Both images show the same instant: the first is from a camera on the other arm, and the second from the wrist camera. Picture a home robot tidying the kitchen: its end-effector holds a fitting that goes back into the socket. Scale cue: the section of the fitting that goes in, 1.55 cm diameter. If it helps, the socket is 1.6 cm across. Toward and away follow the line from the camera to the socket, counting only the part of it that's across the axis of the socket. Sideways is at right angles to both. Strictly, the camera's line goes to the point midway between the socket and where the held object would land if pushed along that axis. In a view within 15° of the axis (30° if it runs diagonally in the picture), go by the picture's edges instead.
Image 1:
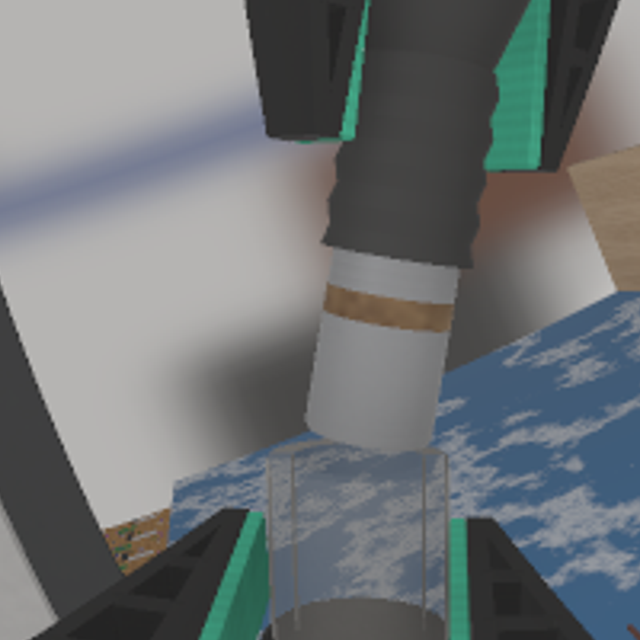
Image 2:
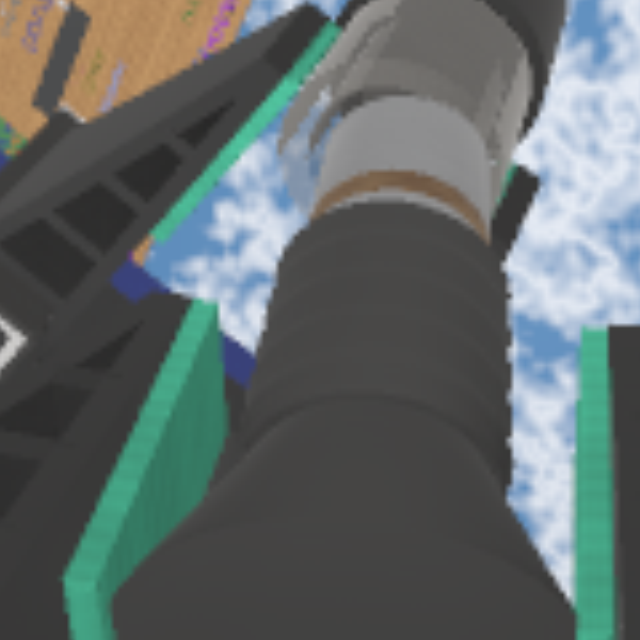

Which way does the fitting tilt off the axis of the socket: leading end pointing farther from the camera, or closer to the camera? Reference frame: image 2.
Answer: Closer
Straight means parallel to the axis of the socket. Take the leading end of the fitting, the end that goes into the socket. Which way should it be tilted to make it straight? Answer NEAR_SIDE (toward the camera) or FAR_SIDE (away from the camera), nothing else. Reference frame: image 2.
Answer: FAR_SIDE
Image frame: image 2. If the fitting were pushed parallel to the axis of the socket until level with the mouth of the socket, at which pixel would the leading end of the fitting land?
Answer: (412, 153)
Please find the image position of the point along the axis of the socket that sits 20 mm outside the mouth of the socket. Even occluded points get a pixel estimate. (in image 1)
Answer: (357, 296)
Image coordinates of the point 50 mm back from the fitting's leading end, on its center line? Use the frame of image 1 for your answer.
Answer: (432, 37)
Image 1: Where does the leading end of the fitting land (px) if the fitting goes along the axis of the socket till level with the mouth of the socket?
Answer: (367, 454)
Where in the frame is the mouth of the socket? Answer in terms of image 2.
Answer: (389, 163)
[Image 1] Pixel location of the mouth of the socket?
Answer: (358, 458)
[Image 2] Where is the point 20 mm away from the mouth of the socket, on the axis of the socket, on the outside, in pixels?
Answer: (342, 257)
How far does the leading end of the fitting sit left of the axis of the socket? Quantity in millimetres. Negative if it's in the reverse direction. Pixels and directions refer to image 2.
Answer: -2
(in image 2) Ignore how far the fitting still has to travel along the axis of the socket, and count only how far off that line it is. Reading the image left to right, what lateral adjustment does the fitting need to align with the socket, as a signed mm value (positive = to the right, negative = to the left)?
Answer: -2 mm
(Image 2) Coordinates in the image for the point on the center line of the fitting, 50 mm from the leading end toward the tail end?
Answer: (366, 524)
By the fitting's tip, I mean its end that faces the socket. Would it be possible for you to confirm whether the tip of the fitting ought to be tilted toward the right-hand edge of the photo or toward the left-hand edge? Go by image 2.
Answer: It ought to be tilted toward the right-hand edge.
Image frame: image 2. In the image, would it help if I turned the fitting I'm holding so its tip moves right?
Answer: Yes
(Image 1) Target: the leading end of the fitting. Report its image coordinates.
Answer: (367, 434)
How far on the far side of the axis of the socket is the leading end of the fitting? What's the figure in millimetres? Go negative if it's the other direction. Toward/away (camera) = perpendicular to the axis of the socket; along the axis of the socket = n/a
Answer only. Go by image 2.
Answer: -2
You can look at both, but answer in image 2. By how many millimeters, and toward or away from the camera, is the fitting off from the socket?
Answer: 2 mm toward the camera.
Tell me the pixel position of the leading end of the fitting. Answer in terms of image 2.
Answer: (407, 164)
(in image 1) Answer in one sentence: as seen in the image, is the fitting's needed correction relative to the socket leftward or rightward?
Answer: Its needed correction is leftward.
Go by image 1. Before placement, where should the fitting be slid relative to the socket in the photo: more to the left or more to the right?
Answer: It should be slid more to the left.
